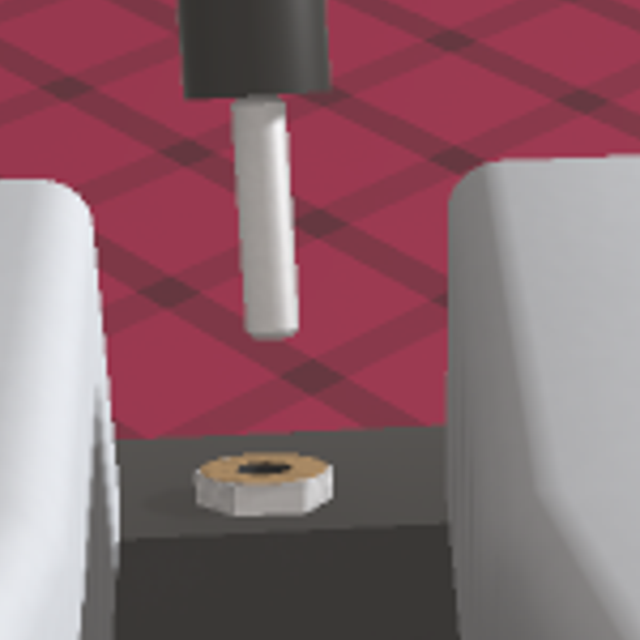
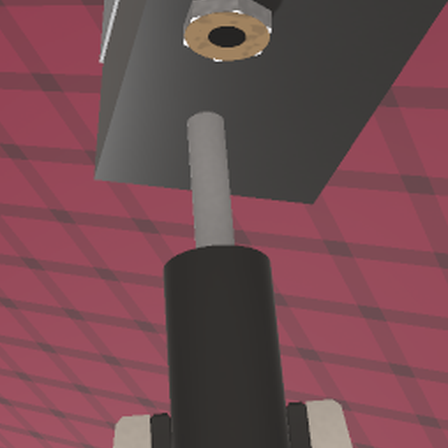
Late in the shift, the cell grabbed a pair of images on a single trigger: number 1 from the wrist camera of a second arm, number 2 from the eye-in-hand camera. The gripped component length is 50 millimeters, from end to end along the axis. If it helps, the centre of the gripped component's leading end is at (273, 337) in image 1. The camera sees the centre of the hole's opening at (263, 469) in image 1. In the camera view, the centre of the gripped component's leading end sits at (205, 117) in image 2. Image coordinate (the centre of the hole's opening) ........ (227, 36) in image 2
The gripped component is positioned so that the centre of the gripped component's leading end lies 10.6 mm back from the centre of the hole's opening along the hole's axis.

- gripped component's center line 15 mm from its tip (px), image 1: (260, 136)
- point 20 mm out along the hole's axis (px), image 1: (256, 209)
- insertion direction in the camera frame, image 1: [0.03, 0.98, 0.21]
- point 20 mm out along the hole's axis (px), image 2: (225, 192)
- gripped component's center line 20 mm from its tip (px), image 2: (218, 286)
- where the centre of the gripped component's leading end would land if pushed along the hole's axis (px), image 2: (206, 37)
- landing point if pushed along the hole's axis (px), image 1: (277, 475)
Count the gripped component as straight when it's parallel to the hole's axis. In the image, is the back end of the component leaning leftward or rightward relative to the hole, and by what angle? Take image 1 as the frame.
Leftward, 2.2°
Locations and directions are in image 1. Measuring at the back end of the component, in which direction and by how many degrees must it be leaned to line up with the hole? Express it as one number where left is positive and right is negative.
-2.2°
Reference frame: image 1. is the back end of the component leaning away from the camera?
yes
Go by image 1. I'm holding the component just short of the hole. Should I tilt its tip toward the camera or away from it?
Away from the camera.
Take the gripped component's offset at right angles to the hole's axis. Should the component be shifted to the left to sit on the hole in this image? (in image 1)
Yes
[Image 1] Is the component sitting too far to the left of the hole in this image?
No
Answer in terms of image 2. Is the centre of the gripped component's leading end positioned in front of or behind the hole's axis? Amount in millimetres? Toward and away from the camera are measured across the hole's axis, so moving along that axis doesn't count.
0.3 mm behind
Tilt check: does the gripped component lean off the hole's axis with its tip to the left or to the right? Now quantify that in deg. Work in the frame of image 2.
5.0° left
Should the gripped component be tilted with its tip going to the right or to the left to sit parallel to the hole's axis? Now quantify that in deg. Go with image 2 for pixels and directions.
5.0° right
